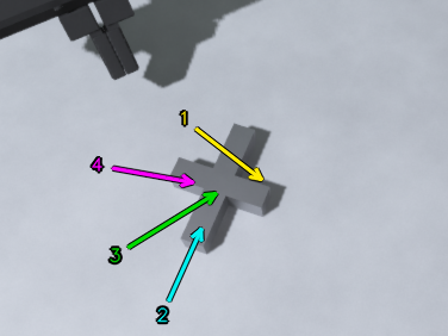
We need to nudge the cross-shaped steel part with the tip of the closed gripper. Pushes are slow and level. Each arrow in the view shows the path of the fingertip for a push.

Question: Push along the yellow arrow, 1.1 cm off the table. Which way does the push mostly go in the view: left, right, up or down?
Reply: right

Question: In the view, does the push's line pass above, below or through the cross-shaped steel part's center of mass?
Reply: Above it

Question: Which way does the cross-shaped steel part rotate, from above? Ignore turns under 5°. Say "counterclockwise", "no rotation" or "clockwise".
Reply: clockwise
